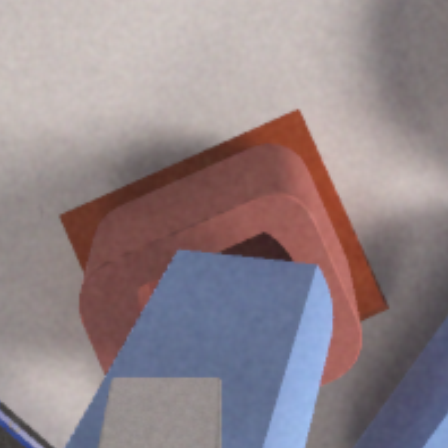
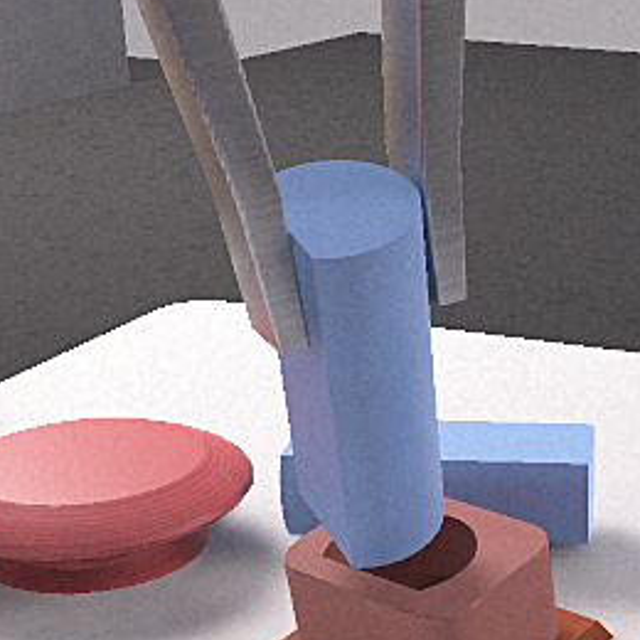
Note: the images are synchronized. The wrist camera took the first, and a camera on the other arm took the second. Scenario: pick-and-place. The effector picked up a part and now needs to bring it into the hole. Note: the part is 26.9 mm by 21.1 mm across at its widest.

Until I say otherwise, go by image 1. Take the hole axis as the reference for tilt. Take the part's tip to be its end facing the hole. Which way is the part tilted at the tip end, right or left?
Right
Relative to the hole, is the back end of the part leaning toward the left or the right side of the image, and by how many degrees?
Toward the left side, 13 degrees
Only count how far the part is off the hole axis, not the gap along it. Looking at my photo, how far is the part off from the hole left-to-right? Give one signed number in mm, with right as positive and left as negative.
+4 mm
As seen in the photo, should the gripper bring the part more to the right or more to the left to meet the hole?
It should bring it more to the left.
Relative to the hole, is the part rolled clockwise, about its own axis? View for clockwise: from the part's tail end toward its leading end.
yes
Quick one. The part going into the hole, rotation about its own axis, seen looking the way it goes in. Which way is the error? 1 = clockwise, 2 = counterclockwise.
1
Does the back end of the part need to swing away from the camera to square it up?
Yes
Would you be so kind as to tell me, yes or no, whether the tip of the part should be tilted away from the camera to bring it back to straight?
No
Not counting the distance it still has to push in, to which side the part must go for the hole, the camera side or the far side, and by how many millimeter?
To the far side, 3 mm.
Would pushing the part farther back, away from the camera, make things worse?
No
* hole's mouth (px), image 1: (221, 303)
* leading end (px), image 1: (246, 307)
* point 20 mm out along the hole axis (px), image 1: (219, 382)
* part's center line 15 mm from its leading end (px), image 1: (225, 362)
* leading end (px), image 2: (366, 513)
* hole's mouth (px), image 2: (399, 551)
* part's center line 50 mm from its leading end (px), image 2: (337, 269)
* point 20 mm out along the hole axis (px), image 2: (382, 450)
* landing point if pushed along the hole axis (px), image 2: (372, 548)
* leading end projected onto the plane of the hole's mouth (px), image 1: (246, 282)
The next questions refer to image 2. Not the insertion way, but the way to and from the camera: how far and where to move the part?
3 mm closer to the camera
